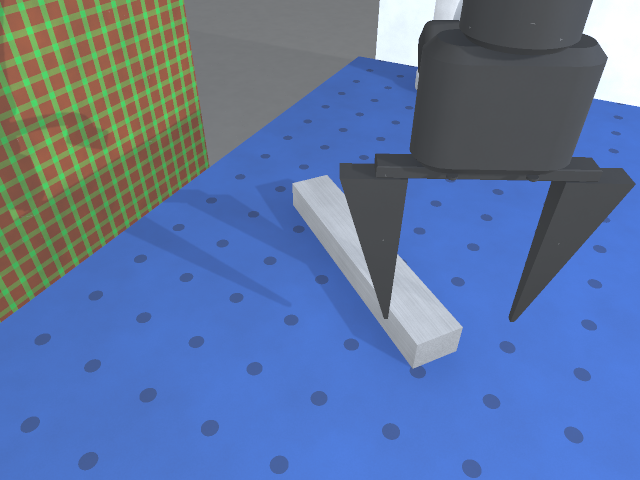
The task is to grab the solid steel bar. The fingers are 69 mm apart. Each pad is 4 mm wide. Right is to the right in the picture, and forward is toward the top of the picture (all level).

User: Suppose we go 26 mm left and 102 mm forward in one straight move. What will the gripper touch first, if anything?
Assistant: Nothing
